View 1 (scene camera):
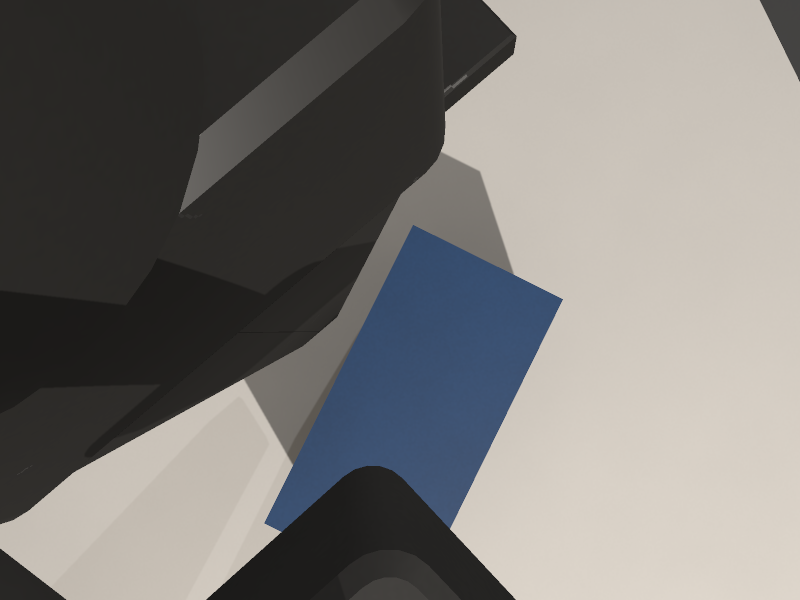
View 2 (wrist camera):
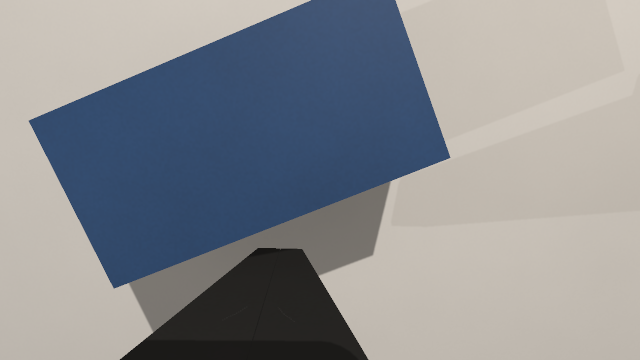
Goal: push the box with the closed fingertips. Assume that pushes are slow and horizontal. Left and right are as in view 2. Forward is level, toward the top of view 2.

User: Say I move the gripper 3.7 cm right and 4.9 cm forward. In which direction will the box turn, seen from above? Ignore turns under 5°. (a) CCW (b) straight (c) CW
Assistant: a

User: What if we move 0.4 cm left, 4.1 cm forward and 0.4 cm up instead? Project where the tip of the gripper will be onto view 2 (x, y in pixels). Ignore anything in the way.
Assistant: [257, 113]

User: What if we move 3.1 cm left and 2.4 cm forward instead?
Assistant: [156, 180]

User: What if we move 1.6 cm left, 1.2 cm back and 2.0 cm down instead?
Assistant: [237, 284]

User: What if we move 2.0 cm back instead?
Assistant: [282, 344]
